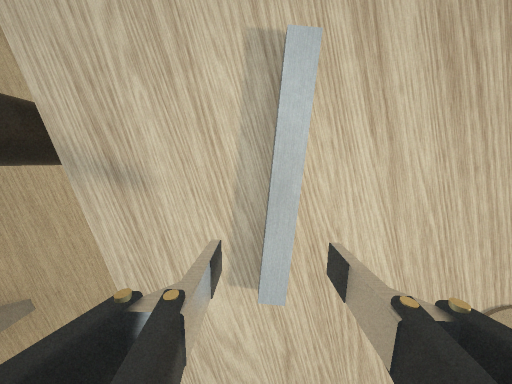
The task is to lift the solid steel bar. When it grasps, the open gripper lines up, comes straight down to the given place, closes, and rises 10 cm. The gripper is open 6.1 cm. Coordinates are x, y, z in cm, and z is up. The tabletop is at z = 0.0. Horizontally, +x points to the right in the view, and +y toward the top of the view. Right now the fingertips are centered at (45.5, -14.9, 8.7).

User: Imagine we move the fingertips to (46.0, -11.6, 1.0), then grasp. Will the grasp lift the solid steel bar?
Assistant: Yes

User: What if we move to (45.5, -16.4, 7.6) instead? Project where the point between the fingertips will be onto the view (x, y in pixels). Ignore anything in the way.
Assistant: (273, 269)

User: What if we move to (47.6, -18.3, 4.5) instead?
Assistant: (294, 269)

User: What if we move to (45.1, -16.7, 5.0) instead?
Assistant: (265, 253)

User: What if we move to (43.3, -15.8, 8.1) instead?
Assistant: (239, 266)

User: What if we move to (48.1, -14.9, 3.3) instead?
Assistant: (299, 225)

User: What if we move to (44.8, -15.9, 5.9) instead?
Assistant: (262, 250)

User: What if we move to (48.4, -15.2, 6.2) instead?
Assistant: (312, 243)
